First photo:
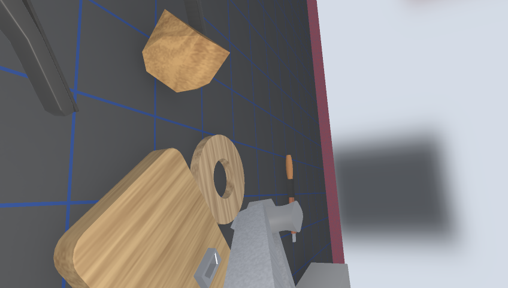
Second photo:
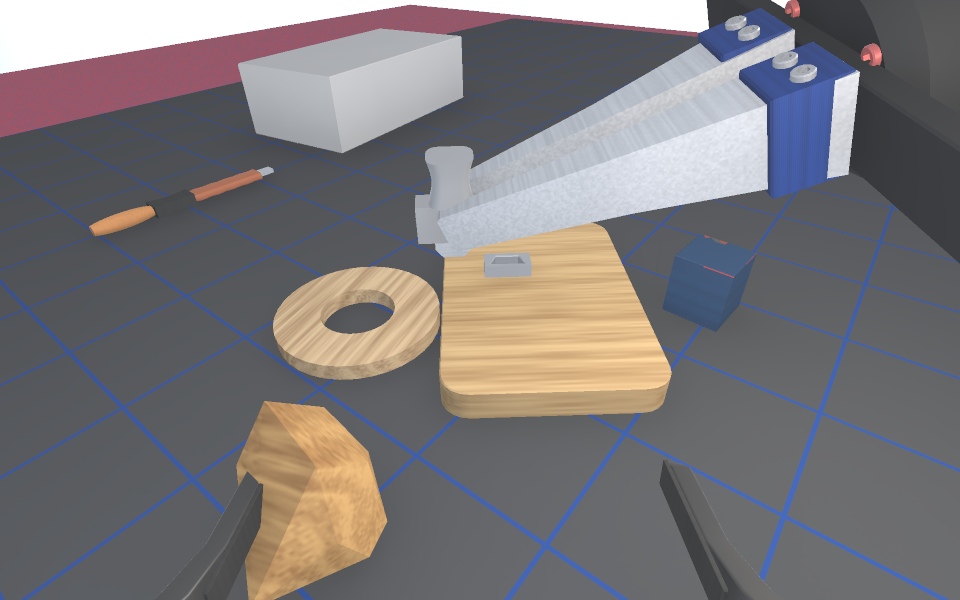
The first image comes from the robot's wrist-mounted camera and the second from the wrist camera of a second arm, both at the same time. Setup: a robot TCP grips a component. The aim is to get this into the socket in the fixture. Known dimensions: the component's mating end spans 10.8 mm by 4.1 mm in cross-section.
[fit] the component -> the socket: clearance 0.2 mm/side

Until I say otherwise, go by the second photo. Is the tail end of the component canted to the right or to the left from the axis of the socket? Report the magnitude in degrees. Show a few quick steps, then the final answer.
Leading end at x=453, y=254
30 mm back along its center line: x=449, y=166
If it were straight, that would be at x=449, y=160
The difference has a component of 1.1 px to the right
At about 3.68 px/mm, that's 1.1 / 3.68 = 0.3 mm
Its tail end leans asin(0.3 / 30) = 1° that way, so its leading end points to the left
So: 1° right
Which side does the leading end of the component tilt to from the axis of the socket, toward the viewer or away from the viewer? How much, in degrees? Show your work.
Leading end at x=453, y=254
30 mm back along its center line: x=449, y=166
If it were straight, that would be at x=449, y=160
The difference has a component of 5.5 px toward the viewer
At about 1.4 px/mm, that's 5.5 / 1.4 = 3.9 mm
Its tail end leans asin(3.9 / 30) = 7° that way, so its leading end points away from the viewer
So: 7° away
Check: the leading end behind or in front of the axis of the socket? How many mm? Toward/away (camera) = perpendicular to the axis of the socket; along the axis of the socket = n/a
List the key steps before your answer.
The second photo: leading end at x=453, y=254, socket at x=507, y=259
The first photo: leading end at x=233, y=224, socket at x=212, y=267
Let g be the gap along the axis, d the offset away from the second photo's camera, and s the offset to the right in the second photo
s ≈ -17.1 mm
In the second photo it looks 1.3 mm out along the axis: 0.85 g + 0.52 d + 0.03 s = 1.3
In the first photo it looks -19.7 mm across the axis (down is positive): 0.61 d + 0.79 s = -19.7
Solving: g = 8.3 mm, d = -10.1 mm
So: 10.1 mm in front
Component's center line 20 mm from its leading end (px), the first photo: x=270, y=219
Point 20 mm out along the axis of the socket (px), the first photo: x=251, y=269
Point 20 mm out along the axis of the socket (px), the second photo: x=508, y=204
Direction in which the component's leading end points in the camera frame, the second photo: [0.01, 0.72, 0.69]
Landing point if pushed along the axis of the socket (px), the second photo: x=455, y=277
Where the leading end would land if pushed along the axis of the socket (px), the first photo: x=219, y=224
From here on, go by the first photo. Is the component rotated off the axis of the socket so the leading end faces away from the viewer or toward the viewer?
Away
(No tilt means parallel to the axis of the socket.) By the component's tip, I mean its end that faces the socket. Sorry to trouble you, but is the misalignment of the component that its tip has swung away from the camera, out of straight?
Yes
